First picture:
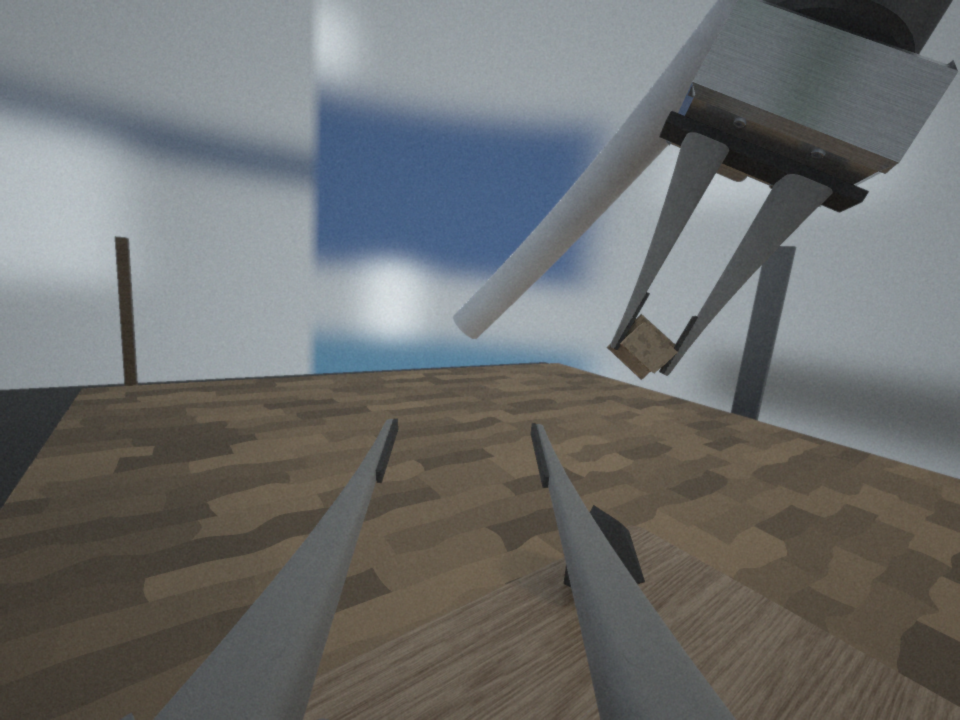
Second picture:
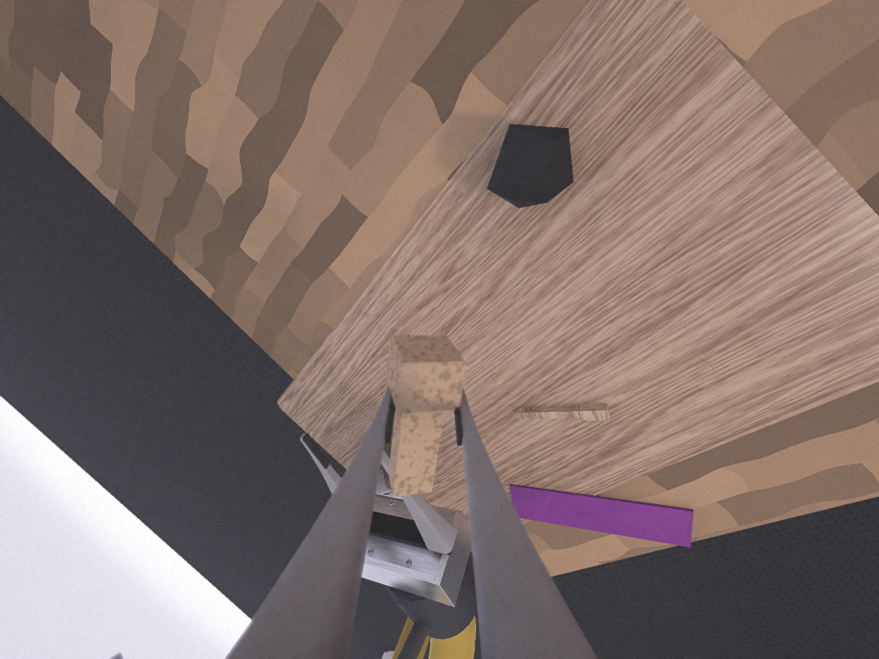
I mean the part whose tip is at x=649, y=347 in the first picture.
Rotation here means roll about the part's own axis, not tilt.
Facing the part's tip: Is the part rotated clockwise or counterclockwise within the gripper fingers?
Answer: clockwise
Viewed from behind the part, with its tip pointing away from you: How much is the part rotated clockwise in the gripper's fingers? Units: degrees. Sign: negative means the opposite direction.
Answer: -15.7
